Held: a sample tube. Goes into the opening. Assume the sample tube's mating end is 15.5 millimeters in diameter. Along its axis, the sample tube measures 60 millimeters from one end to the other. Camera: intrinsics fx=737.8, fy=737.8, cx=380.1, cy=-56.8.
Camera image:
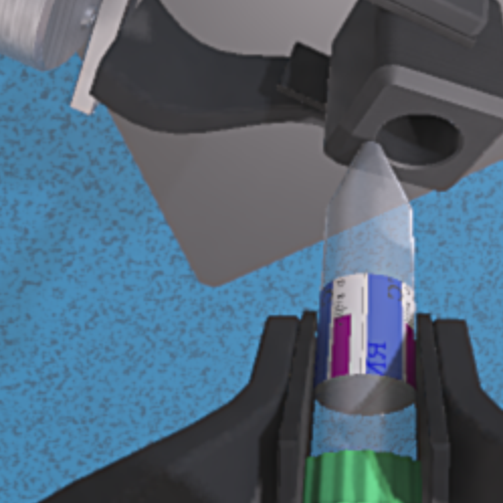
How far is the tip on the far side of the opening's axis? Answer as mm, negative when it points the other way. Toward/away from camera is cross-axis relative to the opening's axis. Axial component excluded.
1.4
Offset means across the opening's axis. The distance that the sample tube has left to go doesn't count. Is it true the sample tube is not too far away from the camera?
No
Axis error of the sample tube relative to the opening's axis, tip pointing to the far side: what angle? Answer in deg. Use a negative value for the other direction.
0
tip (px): [370, 147]
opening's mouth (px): [418, 142]
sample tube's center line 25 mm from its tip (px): [367, 271]
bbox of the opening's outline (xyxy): [375, 115, 460, 167]
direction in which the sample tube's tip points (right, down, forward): [0.01, -0.62, 0.78]
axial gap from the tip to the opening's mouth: 0.2 mm
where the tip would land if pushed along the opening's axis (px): [370, 147]
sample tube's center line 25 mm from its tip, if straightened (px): [367, 271]
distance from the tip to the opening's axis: 9.4 mm
